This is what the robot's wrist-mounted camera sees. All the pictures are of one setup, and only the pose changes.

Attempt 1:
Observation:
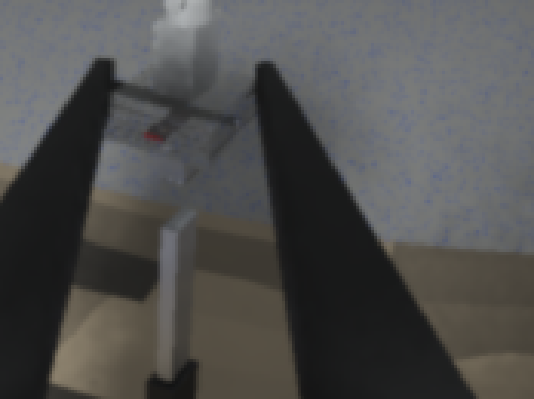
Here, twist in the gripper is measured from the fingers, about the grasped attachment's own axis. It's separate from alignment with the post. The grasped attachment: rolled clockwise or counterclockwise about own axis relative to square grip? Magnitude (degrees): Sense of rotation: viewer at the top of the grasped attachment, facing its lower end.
Clockwise, 26.7°
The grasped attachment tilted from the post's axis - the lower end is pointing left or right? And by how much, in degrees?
Left, 0.3°
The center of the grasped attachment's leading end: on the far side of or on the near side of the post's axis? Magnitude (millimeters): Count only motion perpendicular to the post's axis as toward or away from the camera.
0.0 mm
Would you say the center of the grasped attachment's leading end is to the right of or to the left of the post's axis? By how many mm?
0.0 mm
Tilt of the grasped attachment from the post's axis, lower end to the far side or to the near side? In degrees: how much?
Far side, 0.2°
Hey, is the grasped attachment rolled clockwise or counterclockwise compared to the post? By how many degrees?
0.0°
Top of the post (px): (179, 216)
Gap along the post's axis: 13.6 mm

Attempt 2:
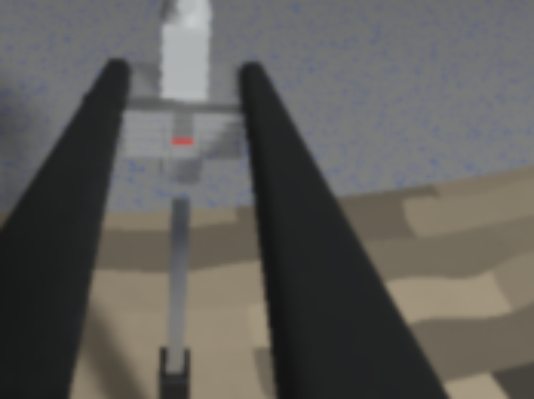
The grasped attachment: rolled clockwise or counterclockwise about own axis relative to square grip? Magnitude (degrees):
0.0°
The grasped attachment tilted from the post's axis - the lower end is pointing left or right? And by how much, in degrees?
0.0°
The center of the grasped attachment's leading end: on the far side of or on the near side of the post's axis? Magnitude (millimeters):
0.0 mm
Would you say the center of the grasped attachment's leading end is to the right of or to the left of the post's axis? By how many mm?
0.0 mm
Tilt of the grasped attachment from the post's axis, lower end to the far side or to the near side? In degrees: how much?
Far side, 0.1°
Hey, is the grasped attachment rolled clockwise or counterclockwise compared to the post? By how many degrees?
0.0°
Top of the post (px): (180, 206)
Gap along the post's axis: 10.8 mm

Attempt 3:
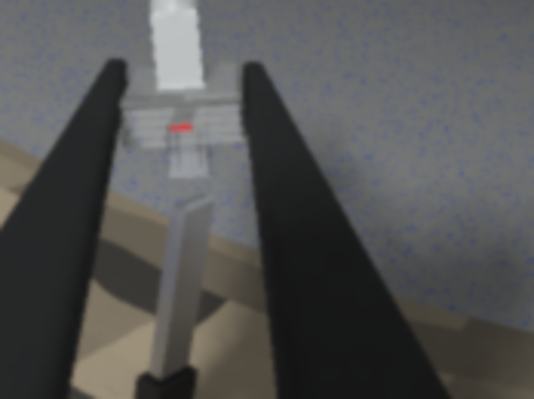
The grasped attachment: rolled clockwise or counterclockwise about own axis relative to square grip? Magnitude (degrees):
Clockwise, 2.8°
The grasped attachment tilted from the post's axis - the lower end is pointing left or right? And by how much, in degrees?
Right, 11.8°
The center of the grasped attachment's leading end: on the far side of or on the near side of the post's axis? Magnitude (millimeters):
Near side, 1.5 mm
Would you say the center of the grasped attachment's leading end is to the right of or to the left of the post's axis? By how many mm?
Left, 1.6 mm
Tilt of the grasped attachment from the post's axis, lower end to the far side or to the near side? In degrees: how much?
Near side, 3.6°
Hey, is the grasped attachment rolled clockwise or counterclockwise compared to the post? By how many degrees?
Counterclockwise, 38.7°
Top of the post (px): (194, 198)
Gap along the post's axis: 8.5 mm

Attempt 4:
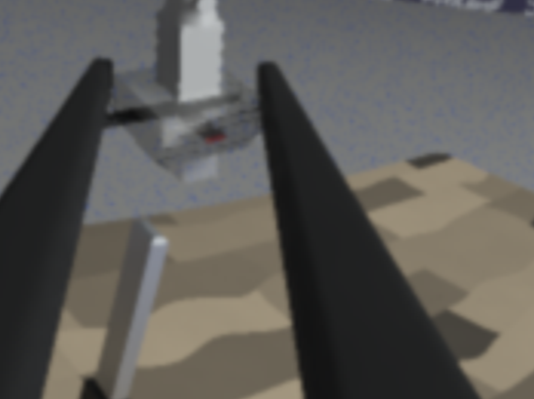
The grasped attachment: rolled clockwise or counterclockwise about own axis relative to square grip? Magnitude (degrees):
Counterclockwise, 27.9°
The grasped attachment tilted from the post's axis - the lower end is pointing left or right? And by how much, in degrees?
Right, 9.7°
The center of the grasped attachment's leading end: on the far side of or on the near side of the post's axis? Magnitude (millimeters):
Far side, 3.3 mm
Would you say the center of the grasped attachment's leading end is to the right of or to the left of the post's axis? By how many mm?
Right, 3.7 mm
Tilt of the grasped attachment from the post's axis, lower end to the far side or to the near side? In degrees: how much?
Far side, 6.8°
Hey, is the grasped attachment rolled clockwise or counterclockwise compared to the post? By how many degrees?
Clockwise, 0.9°
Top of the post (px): (151, 228)
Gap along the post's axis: 15.4 mm

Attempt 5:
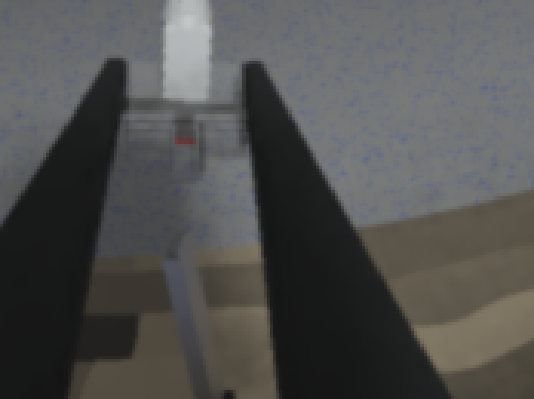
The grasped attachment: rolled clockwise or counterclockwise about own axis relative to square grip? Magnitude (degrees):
Counterclockwise, 3.3°
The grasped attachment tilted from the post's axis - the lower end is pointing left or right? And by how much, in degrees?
Left, 10.7°
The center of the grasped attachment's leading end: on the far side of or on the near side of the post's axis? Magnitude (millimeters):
Far side, 12.7 mm
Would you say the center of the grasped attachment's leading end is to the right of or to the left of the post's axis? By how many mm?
Right, 4.4 mm
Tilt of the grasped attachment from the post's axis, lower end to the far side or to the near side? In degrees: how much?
Far side, 4.0°
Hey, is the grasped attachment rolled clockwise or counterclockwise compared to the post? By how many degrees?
Counterclockwise, 14.4°
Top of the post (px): (175, 242)
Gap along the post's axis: 11.4 mm

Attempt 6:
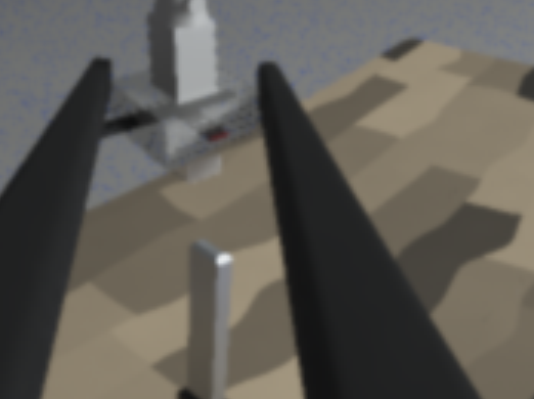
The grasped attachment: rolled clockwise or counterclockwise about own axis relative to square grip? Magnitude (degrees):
Counterclockwise, 32.0°
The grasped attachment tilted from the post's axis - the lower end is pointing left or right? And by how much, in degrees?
Right, 3.0°
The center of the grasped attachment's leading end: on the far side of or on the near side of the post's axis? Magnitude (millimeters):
Far side, 5.8 mm
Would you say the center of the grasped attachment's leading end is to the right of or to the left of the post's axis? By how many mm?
Left, 5.2 mm
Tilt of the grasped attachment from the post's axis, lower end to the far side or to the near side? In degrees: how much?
Far side, 0.8°
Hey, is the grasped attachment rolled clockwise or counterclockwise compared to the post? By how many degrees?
Clockwise, 6.4°
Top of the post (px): (210, 248)
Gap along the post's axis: 18.4 mm

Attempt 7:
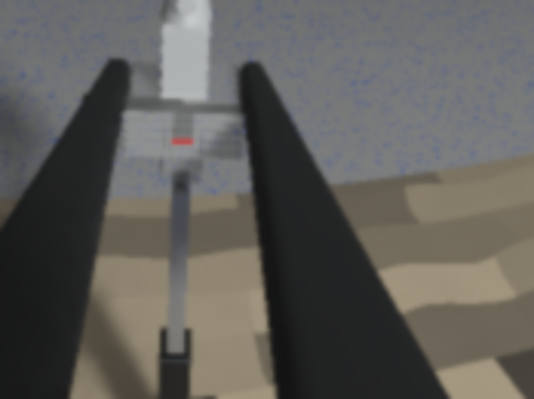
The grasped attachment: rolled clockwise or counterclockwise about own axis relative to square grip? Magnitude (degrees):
0.0°
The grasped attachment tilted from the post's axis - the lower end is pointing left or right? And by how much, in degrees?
0.0°
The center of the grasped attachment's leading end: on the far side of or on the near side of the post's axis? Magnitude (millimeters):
0.0 mm
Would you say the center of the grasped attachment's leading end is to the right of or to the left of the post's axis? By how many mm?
0.0 mm
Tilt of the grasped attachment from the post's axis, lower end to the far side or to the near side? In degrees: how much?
0.0°
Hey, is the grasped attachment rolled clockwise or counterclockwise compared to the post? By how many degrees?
0.0°
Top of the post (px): (181, 179)
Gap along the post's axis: 3.4 mm

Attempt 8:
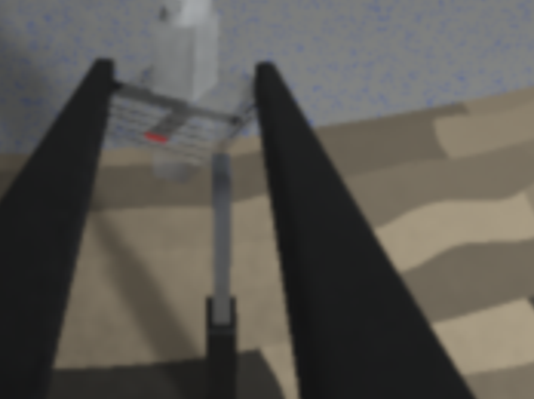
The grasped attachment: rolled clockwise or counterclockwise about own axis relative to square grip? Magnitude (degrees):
Clockwise, 25.7°
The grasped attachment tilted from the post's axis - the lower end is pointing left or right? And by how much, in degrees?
Left, 2.9°
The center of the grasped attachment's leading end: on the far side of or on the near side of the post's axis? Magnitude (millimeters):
Near side, 2.5 mm
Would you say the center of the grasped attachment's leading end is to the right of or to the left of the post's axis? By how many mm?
Left, 8.3 mm
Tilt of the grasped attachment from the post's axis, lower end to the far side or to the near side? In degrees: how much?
Near side, 6.8°
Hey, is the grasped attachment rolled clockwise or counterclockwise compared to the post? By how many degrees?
Clockwise, 25.7°
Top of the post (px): (221, 163)
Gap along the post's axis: 1.4 mm
